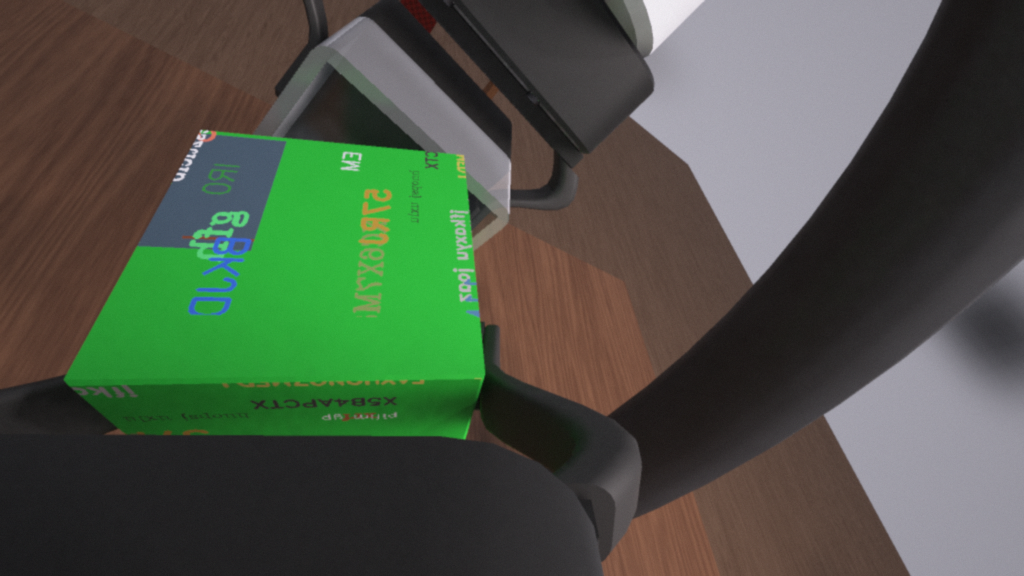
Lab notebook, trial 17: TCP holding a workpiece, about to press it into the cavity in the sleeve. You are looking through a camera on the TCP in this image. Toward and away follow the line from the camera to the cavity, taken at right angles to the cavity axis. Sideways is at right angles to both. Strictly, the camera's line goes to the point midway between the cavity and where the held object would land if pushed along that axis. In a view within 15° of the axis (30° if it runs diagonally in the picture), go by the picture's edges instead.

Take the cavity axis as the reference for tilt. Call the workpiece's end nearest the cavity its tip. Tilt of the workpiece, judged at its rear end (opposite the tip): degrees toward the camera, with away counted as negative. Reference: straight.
-4°
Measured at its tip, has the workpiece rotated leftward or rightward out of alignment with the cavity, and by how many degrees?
Leftward, 12°
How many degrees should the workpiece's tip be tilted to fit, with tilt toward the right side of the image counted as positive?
12°
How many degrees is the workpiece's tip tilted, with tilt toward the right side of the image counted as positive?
-12°
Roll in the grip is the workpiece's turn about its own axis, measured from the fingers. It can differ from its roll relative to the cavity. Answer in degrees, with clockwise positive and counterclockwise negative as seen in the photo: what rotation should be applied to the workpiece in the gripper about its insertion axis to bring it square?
-11°
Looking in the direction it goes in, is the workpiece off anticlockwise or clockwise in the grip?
clockwise
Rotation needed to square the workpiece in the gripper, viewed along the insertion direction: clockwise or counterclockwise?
Counterclockwise
